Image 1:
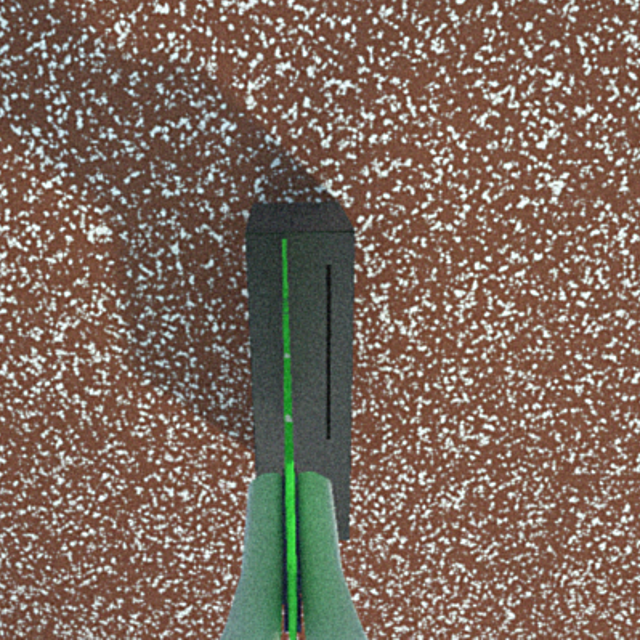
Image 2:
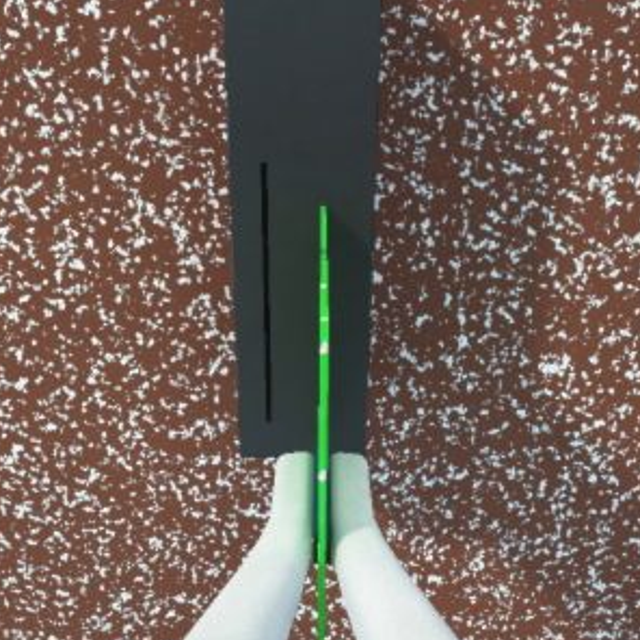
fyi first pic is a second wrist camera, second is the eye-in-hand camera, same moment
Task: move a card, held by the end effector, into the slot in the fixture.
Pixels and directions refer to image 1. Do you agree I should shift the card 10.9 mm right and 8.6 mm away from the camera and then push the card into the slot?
Yes. It's already straight, so go ahead.
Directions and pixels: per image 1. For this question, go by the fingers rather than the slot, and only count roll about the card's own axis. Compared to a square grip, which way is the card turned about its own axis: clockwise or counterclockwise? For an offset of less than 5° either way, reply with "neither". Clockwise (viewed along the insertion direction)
neither
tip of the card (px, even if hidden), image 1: (286, 333)
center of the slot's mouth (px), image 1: (328, 356)
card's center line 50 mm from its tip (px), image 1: (289, 452)
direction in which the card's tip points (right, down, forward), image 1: [-0.01, -0.29, 0.96]
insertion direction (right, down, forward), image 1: [-0.01, -0.29, 0.96]
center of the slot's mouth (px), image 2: (266, 301)
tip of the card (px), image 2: (322, 337)
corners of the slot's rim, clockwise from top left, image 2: (260, 168), (267, 168), (271, 417), (266, 417)
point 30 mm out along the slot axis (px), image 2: (256, 346)
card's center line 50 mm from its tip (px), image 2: (322, 434)
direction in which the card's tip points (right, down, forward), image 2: [-0.02, -0.44, 0.90]
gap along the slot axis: 0.2 mm
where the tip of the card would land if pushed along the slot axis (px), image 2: (322, 337)
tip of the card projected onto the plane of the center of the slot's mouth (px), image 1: (286, 333)
